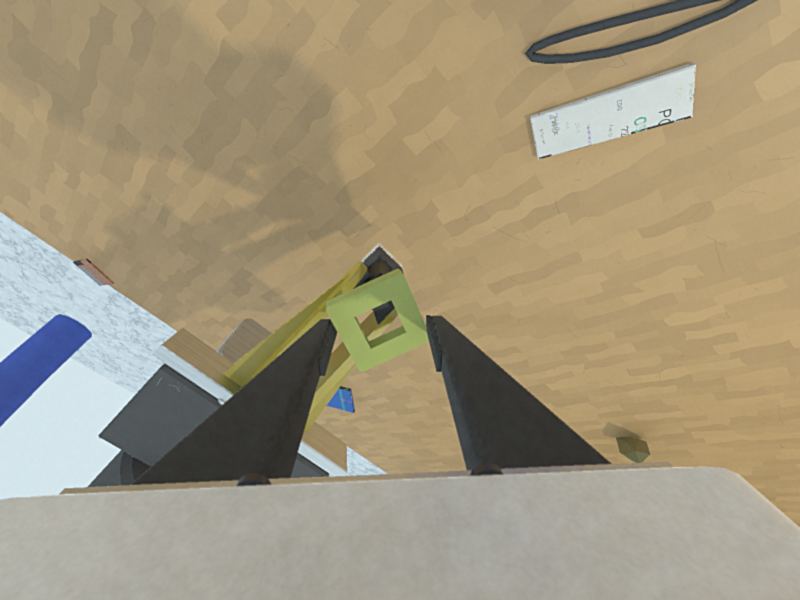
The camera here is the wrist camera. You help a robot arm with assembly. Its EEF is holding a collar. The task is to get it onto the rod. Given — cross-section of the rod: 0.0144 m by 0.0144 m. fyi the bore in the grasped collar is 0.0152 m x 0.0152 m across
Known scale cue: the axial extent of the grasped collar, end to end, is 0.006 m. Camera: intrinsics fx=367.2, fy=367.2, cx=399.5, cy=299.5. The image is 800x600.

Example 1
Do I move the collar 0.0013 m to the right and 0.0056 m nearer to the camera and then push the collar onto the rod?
No. Tilt the collar's back end 7° to the left, pivoting on its leading end. Twist it 22° anticlockwise, as seen from its back end. Then make that move, and guide it straight on.

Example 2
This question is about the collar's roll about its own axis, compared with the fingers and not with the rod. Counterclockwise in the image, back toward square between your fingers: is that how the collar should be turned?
No

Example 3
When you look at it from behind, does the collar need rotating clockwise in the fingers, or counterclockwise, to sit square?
clockwise

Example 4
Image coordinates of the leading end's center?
[378, 318]

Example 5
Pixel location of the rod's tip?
[380, 295]

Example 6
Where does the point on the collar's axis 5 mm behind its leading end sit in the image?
[380, 323]

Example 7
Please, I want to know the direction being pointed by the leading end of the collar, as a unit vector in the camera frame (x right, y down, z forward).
[-0.19, -0.37, 0.91]

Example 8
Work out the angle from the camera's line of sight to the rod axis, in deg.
20

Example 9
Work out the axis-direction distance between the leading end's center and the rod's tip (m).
0.0104

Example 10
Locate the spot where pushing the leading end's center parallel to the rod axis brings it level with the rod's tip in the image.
[378, 308]

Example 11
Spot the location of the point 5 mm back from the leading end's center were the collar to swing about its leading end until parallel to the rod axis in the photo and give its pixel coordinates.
[378, 323]

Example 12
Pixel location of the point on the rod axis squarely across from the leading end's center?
[381, 304]
